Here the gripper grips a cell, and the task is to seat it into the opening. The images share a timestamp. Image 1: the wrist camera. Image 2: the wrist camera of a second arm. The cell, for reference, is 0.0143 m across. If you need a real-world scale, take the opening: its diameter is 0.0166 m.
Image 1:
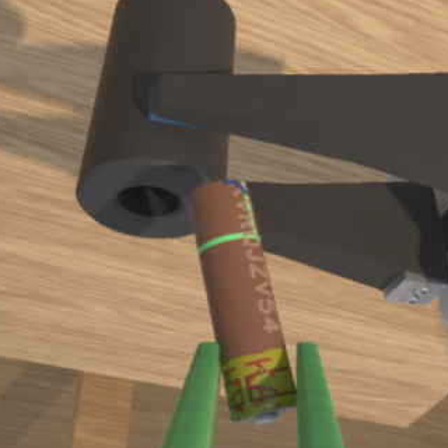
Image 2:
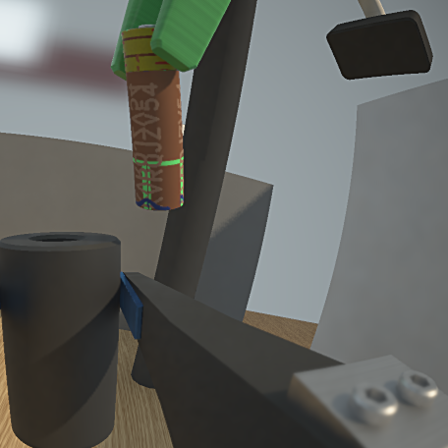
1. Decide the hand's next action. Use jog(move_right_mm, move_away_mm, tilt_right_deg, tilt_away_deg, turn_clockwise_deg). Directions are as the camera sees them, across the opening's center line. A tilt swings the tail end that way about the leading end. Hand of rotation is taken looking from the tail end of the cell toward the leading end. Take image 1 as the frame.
jog(-16.6, 28.0, -16, -10, 0)
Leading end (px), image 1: [217, 191]
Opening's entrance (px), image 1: [148, 205]
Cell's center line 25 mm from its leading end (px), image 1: [240, 295]
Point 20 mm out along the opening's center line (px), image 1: [139, 272]
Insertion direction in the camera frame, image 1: [0.00, -0.78, 0.62]
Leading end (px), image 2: [159, 203]
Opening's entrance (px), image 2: [57, 237]
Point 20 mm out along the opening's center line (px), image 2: [56, 175]
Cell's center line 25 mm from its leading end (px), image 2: [155, 118]
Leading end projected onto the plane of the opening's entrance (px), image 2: [158, 241]
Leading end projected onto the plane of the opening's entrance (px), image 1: [220, 151]
